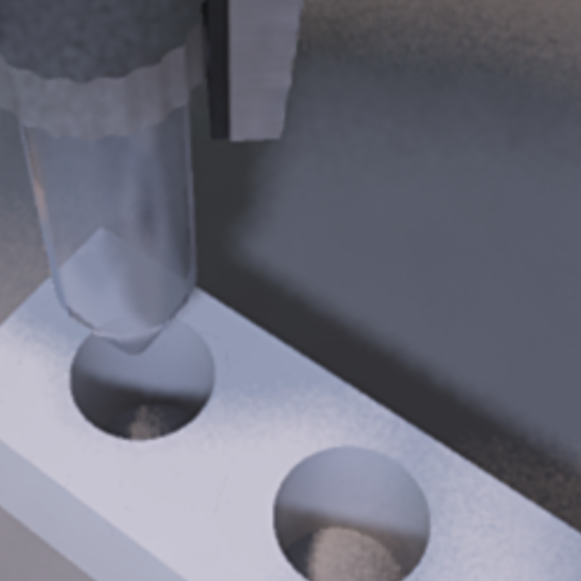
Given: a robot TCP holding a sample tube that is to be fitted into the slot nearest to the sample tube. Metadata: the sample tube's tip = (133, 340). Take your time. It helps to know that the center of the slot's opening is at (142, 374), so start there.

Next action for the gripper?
It's lined up and straight, so slide it straight in.
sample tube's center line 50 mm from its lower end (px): (107, 141)
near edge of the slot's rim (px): (151, 440)
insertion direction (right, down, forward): [0.01, 0.60, 0.80]
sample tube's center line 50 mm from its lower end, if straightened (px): (107, 141)
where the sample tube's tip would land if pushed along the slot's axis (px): (138, 375)
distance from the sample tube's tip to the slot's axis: 0.7 mm
